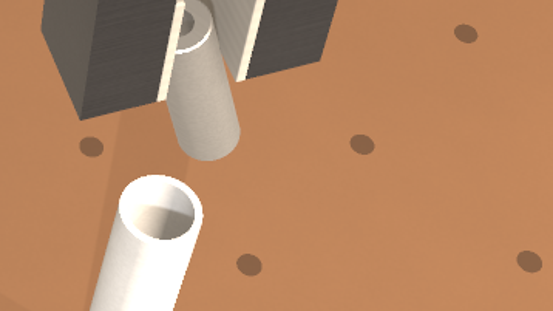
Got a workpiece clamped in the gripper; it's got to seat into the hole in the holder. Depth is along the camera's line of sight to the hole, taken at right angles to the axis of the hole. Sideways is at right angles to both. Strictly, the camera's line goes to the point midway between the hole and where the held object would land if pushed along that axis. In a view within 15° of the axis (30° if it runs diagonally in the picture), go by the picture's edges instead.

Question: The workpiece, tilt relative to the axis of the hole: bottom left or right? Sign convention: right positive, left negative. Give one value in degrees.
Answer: +16

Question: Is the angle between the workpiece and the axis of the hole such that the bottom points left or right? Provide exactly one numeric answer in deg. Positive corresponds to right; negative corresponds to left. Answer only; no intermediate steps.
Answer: +16

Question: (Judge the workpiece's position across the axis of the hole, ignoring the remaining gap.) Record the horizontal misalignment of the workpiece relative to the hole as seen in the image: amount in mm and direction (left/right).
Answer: 3.4 mm right

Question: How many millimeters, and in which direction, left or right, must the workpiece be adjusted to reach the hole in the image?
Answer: 3.4 mm, left

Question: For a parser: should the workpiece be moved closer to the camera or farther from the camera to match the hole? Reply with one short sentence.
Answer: It should be moved farther from the camera.

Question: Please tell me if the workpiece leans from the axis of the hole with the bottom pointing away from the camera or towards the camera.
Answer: away

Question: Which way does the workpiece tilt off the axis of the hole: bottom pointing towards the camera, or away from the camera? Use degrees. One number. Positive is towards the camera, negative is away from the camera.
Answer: -10

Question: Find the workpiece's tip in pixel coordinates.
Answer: [208, 133]

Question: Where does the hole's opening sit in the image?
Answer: [160, 210]

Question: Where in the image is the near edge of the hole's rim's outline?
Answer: [152, 237]

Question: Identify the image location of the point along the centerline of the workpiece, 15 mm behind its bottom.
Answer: [194, 83]

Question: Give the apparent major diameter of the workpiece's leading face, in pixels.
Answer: 63

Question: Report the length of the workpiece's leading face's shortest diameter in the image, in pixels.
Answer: 54

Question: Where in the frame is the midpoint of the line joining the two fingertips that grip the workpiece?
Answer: [179, 46]

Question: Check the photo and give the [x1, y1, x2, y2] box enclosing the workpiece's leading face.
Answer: [177, 105, 240, 160]

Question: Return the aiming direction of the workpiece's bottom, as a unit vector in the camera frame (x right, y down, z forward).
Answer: [0.28, 0.55, 0.79]

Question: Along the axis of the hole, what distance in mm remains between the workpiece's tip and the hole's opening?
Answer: 28.6 mm

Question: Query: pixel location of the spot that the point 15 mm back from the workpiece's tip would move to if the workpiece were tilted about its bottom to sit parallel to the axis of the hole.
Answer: [227, 74]

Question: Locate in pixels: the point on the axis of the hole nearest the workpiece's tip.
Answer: [191, 109]

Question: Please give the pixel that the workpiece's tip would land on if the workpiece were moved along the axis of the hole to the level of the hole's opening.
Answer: [176, 233]
